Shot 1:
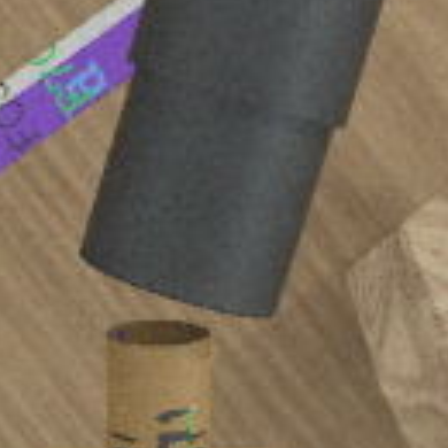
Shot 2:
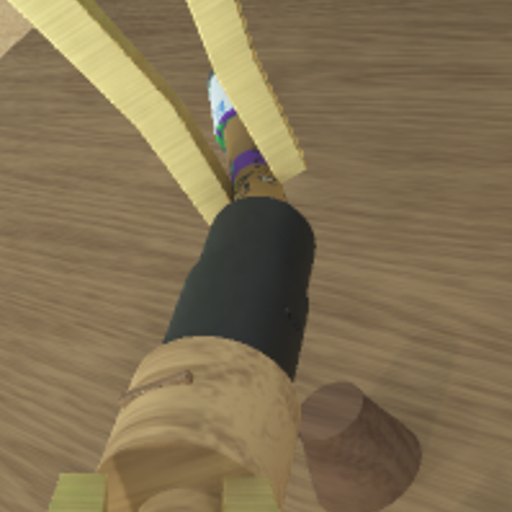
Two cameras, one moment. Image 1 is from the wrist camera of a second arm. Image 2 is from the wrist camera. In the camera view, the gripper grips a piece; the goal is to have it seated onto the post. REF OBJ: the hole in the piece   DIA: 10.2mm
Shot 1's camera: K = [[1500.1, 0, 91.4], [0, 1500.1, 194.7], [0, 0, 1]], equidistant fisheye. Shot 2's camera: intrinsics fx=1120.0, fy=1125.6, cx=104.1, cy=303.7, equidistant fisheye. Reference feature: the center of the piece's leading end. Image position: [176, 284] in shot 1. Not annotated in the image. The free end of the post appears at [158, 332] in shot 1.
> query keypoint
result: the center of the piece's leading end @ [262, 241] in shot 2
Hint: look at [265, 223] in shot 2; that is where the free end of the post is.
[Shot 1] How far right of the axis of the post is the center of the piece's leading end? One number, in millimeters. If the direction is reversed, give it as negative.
1.7
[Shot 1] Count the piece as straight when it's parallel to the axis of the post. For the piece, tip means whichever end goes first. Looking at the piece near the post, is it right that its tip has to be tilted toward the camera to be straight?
No
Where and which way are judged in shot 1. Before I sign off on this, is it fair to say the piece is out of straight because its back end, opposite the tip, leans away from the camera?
Yes
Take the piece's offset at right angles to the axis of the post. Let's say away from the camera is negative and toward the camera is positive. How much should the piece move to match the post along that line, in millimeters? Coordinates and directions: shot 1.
+1.2 mm
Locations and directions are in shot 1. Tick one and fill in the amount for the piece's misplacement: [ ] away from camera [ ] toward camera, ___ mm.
Away from camera, 1.2 mm
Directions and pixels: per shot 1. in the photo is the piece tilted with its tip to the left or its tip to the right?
left
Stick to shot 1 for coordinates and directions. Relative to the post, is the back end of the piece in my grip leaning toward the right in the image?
Yes
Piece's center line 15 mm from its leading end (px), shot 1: [226, 125]
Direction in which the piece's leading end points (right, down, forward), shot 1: [-0.29, 0.95, 0.11]
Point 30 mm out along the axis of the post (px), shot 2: [281, 291]
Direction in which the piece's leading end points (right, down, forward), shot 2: [0.27, -0.58, 0.77]
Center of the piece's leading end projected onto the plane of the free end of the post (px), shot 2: [260, 233]
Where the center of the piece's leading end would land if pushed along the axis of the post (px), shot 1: [176, 329]
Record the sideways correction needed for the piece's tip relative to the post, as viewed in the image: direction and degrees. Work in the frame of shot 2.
Left, 15°
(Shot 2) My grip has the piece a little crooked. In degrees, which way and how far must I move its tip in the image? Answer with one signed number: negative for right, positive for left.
15°
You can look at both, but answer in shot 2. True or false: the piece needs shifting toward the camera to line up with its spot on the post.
True
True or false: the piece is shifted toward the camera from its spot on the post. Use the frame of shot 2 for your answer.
False
